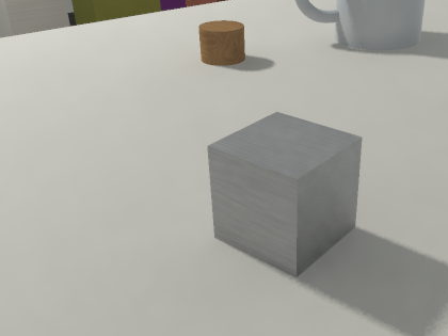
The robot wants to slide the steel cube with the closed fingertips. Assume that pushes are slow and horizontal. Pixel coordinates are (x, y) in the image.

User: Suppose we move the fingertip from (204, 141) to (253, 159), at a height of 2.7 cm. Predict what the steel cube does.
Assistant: It slides along with almost no turn.
